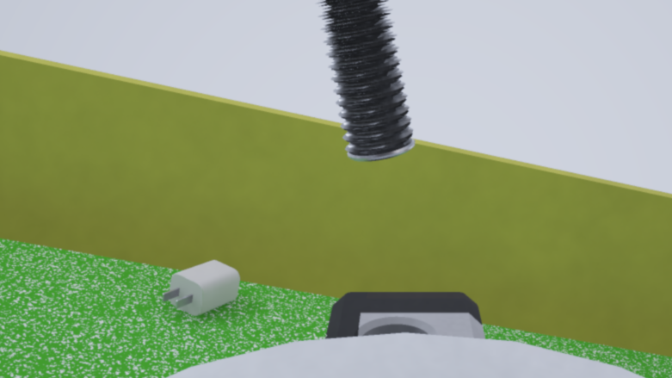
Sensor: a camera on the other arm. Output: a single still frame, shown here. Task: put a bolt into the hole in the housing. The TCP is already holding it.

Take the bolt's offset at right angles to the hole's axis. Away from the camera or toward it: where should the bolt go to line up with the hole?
Away from it
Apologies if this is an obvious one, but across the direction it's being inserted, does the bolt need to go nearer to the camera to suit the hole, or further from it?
further
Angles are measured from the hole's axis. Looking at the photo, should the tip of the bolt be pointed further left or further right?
It should be pointed further left.
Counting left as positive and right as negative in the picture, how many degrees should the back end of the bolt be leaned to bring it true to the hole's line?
-9.8°
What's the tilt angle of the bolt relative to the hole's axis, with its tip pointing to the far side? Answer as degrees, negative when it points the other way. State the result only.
1.0
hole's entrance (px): (396, 336)
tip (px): (381, 151)
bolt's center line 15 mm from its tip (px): (355, 13)
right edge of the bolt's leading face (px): (415, 145)
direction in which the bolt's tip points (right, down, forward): [0.17, 0.92, 0.36]
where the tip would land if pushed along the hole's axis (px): (383, 340)
